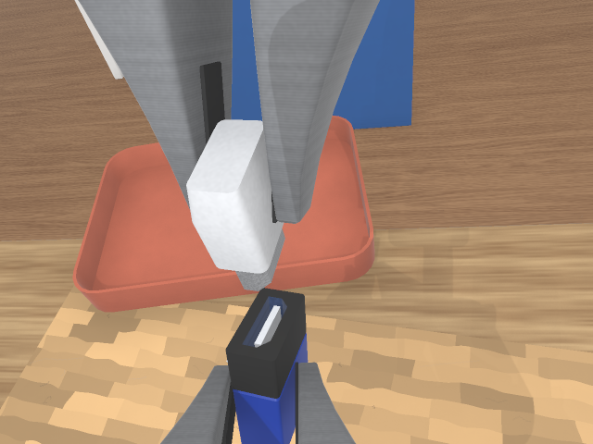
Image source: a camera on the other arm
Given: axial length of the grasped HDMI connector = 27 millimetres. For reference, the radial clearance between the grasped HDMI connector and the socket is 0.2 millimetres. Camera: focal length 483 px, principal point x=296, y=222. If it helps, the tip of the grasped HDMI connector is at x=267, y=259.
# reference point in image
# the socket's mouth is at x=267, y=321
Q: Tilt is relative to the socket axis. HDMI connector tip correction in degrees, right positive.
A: -9
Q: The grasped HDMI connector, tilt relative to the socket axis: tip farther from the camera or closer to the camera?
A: Farther
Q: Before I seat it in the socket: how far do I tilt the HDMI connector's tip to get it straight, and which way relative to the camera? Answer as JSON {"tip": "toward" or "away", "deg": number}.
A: {"tip": "toward", "deg": 19}
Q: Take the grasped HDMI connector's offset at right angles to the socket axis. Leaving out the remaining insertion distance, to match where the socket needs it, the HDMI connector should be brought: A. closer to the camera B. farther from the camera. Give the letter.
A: A
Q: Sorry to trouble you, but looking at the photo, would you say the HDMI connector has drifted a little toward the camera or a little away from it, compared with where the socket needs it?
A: away
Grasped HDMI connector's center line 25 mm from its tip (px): x=230, y=162
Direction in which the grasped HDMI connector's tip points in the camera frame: [0.17, 0.62, 0.77]
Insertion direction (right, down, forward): [0.05, 0.86, 0.51]
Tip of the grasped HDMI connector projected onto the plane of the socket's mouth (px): x=272, y=316
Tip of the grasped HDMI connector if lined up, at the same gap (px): x=261, y=263
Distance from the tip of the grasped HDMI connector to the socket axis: 1.6 mm
